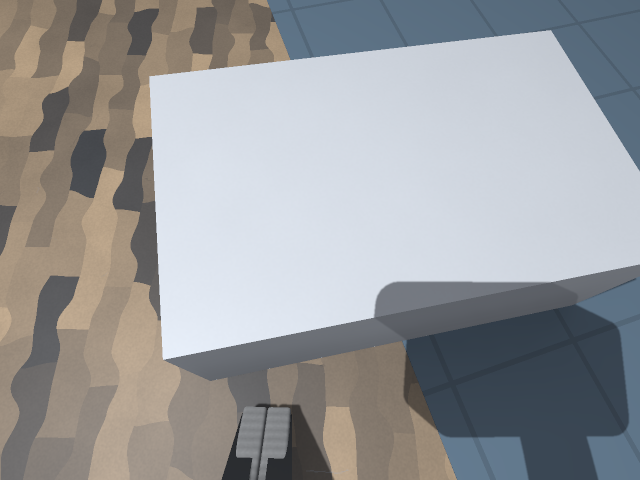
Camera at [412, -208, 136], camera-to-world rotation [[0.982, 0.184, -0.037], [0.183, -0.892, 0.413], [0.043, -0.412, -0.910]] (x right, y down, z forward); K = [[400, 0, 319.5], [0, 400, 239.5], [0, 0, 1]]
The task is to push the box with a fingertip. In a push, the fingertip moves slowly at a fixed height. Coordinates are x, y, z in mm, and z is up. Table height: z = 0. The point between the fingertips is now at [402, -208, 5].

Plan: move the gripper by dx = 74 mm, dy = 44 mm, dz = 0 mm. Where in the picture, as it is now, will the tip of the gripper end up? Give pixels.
[514, 318]

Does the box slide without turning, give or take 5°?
Yes.

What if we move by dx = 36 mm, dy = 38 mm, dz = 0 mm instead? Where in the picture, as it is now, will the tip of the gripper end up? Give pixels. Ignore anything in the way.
[401, 314]

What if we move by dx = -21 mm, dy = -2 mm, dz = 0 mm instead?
[197, 410]

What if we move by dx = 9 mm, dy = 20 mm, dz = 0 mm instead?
[310, 355]
